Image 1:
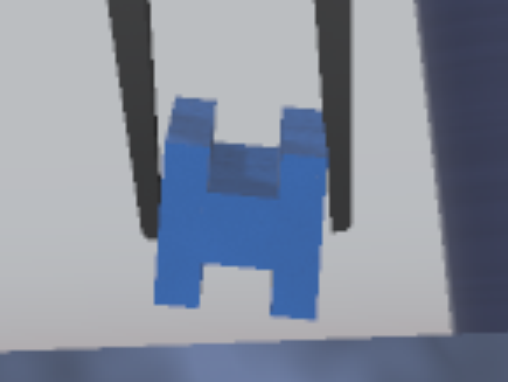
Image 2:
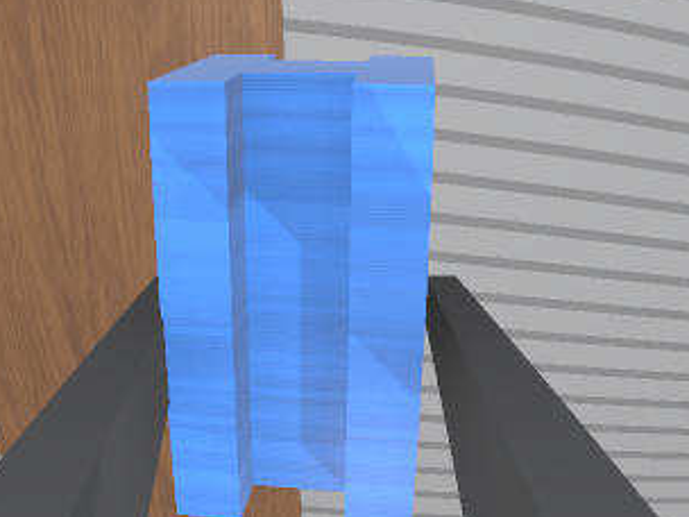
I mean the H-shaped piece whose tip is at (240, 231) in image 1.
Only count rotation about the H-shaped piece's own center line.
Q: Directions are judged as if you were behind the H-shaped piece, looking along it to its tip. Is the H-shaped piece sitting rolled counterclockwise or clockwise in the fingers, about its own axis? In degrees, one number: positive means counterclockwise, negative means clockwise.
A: 8.1
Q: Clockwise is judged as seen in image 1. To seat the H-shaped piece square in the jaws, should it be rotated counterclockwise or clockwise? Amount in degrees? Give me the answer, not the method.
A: counterclockwise, 8.1°
